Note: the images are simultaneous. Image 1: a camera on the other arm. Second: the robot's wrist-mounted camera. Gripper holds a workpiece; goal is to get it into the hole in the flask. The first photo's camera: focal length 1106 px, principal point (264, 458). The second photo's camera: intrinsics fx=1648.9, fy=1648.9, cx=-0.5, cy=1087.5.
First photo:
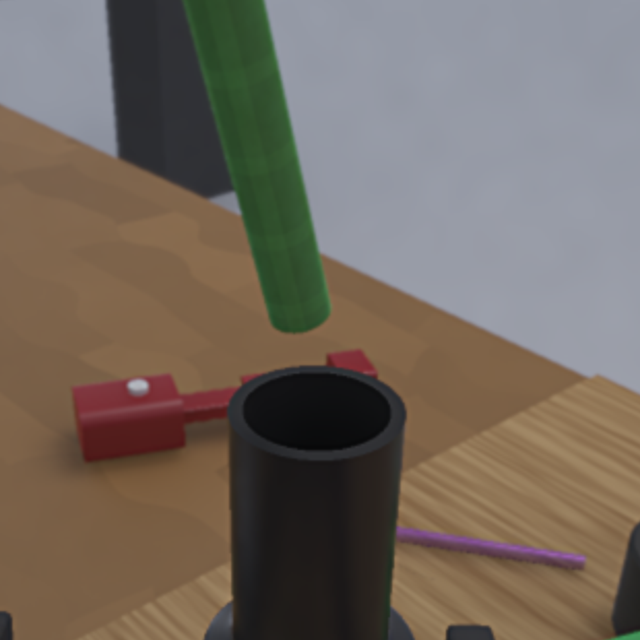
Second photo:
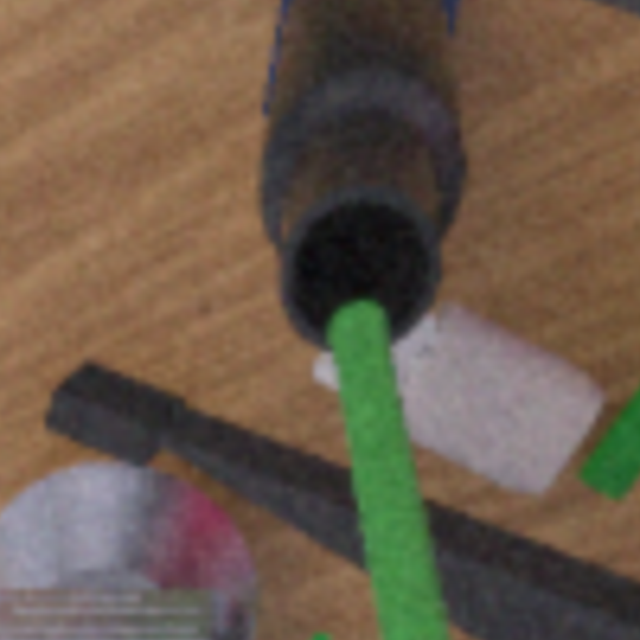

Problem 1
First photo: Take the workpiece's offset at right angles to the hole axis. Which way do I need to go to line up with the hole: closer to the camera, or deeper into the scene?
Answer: Deeper into the scene.
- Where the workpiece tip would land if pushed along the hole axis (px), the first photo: (298, 412)
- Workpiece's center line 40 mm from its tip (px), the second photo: (403, 574)
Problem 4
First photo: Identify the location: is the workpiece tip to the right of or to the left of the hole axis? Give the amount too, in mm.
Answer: Left, 1.9 mm
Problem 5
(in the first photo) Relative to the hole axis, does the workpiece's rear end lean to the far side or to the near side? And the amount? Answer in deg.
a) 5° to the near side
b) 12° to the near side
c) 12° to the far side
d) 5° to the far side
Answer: b
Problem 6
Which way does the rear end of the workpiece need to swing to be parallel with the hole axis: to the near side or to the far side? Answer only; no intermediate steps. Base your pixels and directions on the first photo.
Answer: Far side
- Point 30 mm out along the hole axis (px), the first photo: (325, 124)
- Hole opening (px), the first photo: (316, 409)
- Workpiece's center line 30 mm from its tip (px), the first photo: (229, 21)
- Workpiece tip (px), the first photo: (300, 312)
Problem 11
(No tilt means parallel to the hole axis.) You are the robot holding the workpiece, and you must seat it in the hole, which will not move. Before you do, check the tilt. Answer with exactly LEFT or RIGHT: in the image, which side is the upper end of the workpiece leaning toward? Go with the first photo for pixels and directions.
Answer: LEFT
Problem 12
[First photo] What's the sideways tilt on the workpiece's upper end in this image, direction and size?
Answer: Left, 12°
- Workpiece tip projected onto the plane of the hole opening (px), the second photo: (358, 292)
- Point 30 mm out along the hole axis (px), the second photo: (357, 372)
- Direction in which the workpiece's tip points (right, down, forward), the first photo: [0.21, 0.68, 0.71]
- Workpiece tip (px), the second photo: (357, 328)
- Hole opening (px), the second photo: (358, 273)
